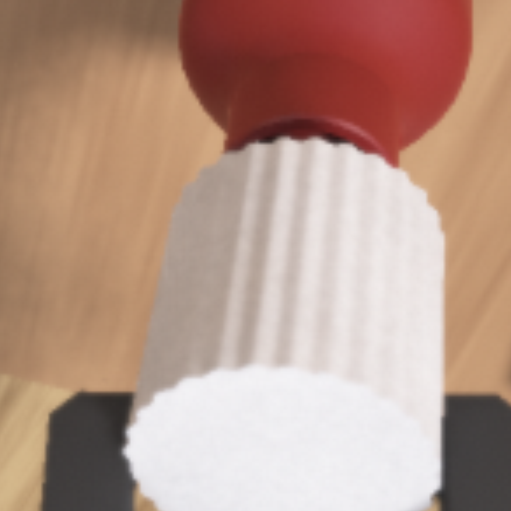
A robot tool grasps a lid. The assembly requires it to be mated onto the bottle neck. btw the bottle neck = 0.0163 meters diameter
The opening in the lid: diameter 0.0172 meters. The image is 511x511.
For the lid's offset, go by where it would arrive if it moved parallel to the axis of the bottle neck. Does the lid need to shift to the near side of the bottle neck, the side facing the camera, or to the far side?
far
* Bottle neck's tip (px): (307, 186)
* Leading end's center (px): (305, 243)
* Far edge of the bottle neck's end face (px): (300, 249)
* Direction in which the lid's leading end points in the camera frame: [0.11, -0.74, 0.66]
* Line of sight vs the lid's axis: 45°
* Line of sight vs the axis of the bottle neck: 42°
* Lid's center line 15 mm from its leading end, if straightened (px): (290, 380)
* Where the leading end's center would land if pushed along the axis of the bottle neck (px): (314, 162)
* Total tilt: 0°
